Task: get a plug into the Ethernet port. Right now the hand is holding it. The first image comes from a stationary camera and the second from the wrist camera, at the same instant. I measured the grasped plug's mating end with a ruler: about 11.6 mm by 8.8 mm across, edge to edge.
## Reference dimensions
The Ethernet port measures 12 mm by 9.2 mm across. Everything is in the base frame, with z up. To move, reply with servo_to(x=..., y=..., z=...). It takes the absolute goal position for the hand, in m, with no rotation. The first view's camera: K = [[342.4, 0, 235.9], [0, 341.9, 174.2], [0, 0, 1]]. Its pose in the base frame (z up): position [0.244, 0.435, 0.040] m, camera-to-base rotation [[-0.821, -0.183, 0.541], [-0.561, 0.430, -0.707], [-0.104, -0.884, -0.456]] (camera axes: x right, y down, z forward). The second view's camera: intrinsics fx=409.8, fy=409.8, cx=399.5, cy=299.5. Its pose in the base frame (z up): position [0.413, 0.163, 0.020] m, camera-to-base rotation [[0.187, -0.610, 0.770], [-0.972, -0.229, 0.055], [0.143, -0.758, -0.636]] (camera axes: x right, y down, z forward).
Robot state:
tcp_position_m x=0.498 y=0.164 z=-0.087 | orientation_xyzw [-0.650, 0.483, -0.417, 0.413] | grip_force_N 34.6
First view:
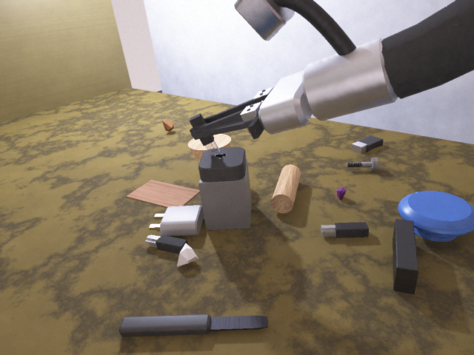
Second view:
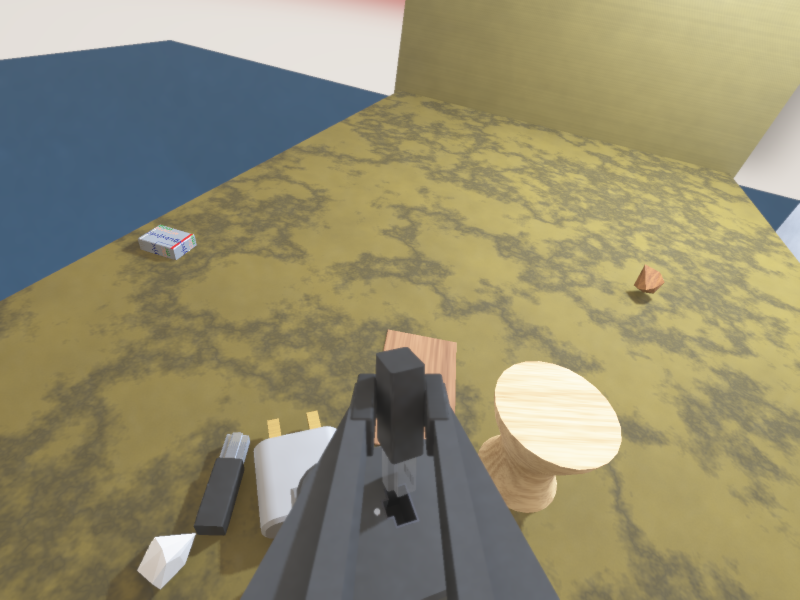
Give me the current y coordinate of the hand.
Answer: 0.164
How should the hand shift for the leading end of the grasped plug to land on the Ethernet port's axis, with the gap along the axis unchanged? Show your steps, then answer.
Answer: Now at x=0.498 y=0.164 z=-0.087
Move by x=-0.006 y=-0.002 z=0.000
x: 0.498 - 0.006 = 0.492
y: 0.164 - 0.002 = 0.162
z: -0.087 + 0.000 = -0.087
Final answer: servo_to(x=0.492, y=0.162, z=-0.087)
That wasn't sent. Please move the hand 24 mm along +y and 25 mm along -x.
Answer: servo_to(x=0.473, y=0.188, z=-0.087)
